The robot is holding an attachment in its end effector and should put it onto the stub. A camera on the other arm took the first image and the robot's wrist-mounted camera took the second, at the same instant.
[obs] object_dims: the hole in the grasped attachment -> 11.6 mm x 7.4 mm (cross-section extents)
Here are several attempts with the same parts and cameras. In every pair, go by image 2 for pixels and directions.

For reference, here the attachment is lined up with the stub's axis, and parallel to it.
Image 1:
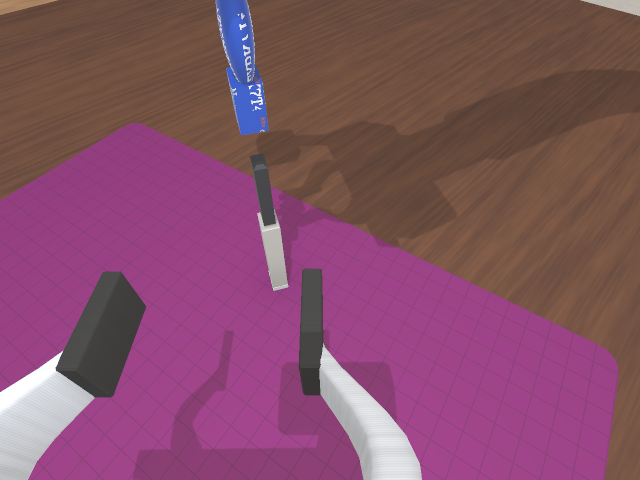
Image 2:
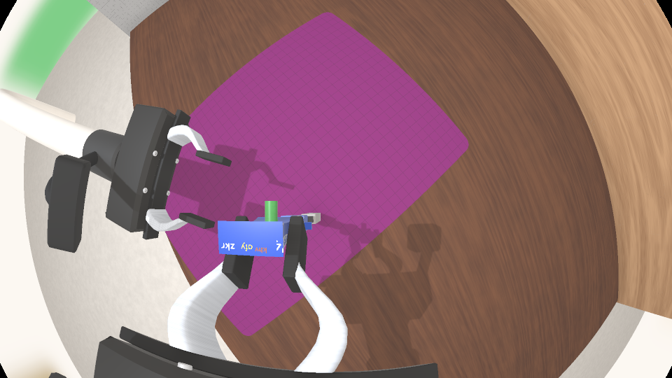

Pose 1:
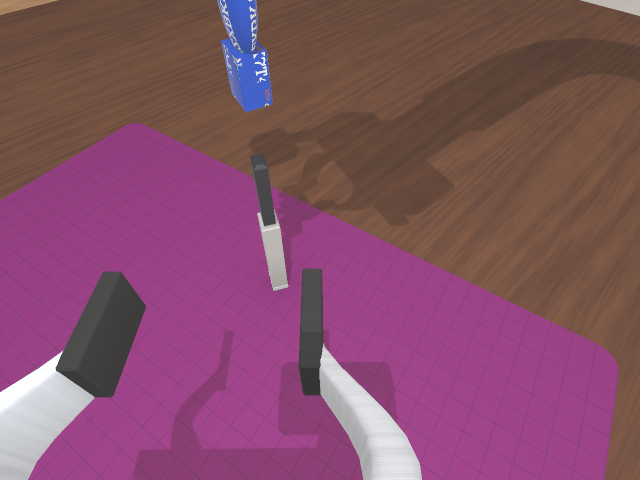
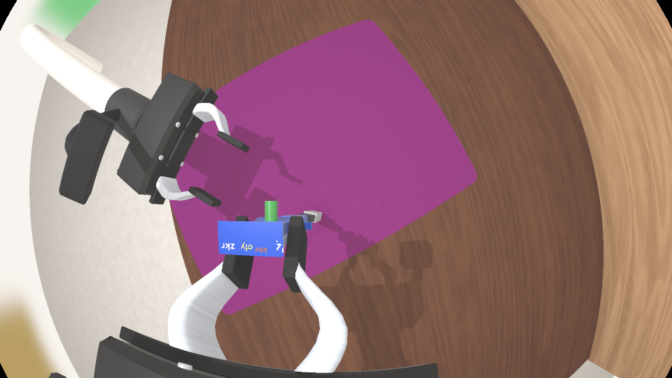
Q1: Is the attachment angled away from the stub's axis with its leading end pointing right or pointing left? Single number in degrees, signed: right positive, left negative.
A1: 0
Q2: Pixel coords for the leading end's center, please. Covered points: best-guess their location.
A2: [297, 222]
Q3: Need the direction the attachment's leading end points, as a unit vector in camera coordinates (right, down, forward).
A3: [0.01, 0.05, 1.00]

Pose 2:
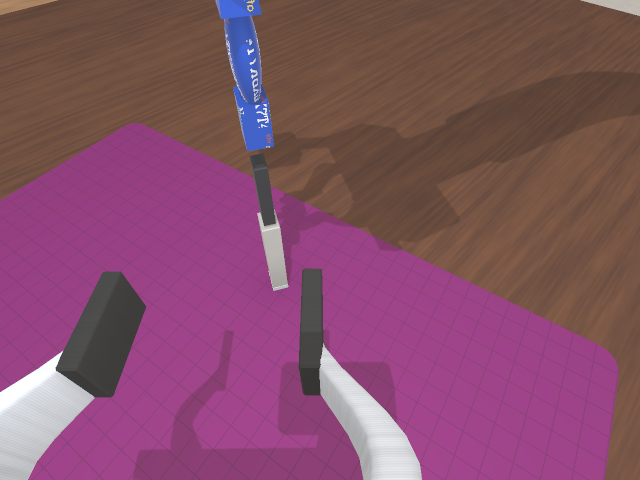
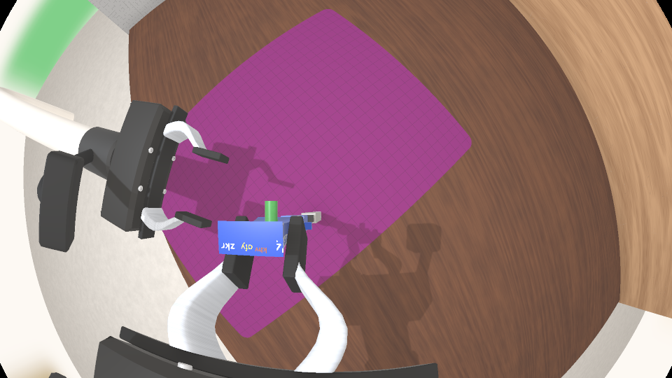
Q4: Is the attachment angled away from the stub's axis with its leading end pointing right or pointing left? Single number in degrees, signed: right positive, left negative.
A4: 0
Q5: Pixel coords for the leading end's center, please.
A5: [297, 222]
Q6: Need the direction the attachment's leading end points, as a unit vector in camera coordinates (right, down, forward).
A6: [0.01, 0.05, 1.00]
